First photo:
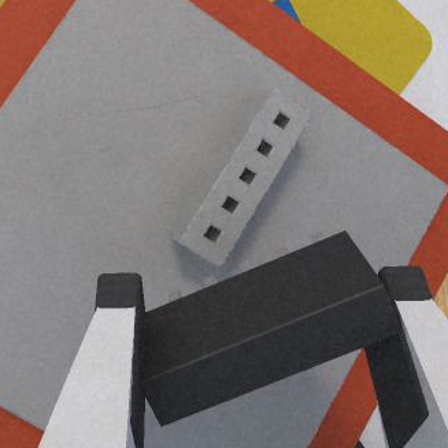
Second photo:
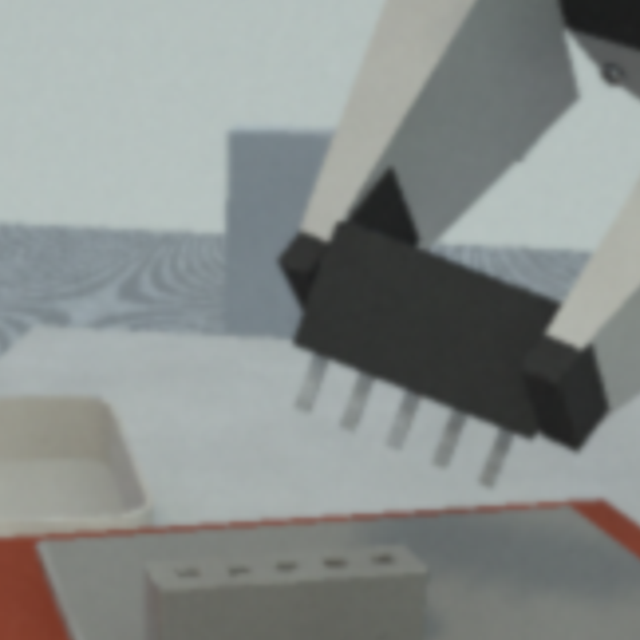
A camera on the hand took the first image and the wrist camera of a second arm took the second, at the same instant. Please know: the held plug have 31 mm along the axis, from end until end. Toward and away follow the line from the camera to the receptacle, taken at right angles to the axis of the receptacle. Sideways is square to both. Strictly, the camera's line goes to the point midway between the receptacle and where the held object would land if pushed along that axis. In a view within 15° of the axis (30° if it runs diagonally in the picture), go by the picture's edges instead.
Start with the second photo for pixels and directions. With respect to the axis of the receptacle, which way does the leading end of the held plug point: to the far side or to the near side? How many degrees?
near side, 6°
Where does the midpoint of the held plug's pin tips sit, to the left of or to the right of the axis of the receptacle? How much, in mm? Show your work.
Leading end at (392, 447), receptacle at (287, 565)
Gap along the axis ≈ 17.2 mm
Pushed straight in, it lands at (386, 547)
Its miss has a component of 98.1 px right
Scale that way ≈ 6.19 px/mm
Offset = 98.1 / 6.19 = 15.8 mm
So: right, 15.8 mm
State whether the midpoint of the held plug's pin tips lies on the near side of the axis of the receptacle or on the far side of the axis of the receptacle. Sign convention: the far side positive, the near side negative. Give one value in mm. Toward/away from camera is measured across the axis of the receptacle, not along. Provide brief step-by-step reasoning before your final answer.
The second photo: leading end at (392, 447), receptacle at (287, 565)
The first photo: leading end at (246, 267), receptacle at (248, 176)
Let g be the gap along the axis, d the offset away from the second photo's camera, and s the offset to the right in the second photo
s ≈ 15.8 mm
In the second photo it looks 19.6 mm out along the axis: 0.93 g + 0.36 d - 0.01 s = 19.6
In the first photo it looks 18.6 mm across the axis (down is positive): 0.7 d + 0.71 s = 18.6
Solving: g = 17.2 mm, d = 10.5 mm
So: 10.5
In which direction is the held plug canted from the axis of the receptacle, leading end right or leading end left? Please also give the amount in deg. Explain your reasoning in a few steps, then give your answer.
Leading end at (392, 447)
30 mm back along its center line: (462, 269)
If it were straight, that would be at (404, 260)
The difference has a component of 59.5 px right
At about 6.5 px/mm, that's 59.5 / 6.5 = 9.2 mm
Its rear end leans asin(9.2 / 30) = 18° that way, so its leading end points left
So: left, 18°
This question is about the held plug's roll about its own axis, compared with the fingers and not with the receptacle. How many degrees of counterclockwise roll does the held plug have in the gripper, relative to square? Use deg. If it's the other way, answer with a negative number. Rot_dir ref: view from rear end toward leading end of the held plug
23
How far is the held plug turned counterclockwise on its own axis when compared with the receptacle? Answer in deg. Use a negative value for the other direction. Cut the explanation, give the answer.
-32
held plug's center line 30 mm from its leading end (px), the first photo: (269, 356)
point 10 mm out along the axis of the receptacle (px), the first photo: (262, 178)
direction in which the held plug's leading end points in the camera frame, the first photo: [-0.02, -0.22, 0.97]
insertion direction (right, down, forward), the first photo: [-0.20, 0.05, 0.98]
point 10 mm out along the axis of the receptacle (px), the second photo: (289, 506)
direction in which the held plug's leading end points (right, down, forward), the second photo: [-0.33, 0.90, 0.27]
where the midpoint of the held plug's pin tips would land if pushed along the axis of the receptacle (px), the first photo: (224, 253)
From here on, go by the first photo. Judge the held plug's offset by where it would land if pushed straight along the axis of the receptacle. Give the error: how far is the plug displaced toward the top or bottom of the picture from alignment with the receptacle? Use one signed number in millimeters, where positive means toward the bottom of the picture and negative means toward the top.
+19.0 mm
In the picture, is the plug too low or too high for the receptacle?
It's too low in the picture.
